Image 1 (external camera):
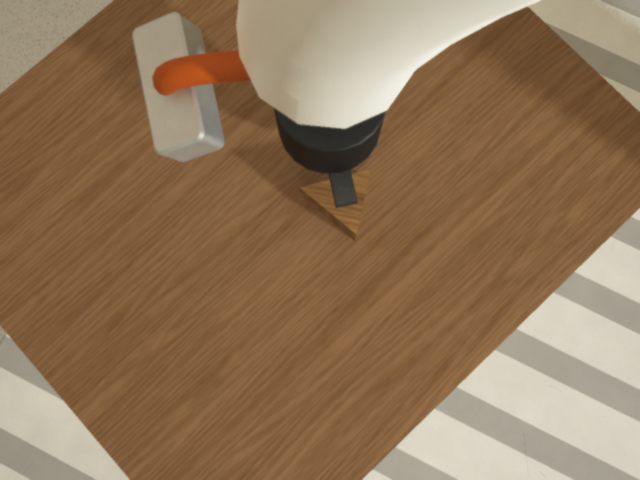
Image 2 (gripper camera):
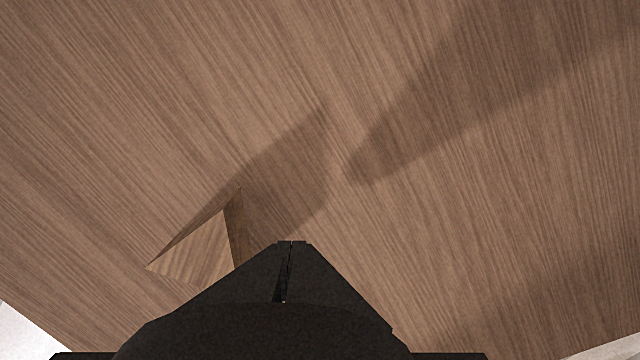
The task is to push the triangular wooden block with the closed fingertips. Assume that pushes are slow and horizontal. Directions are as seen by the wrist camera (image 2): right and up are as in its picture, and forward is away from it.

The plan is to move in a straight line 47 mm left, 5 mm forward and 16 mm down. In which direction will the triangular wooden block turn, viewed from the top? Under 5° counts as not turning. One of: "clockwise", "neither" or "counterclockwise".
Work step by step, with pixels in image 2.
The push goes from (292, 250) to (194, 280).
In image 2, it goes mostly left.
The center of mass is at (213, 245). Projected to the push's height, it's at (208, 254).
The push's line passes below the center of mass.
Pushing left, below the center of mass, turns it clockwise.
Answer: clockwise
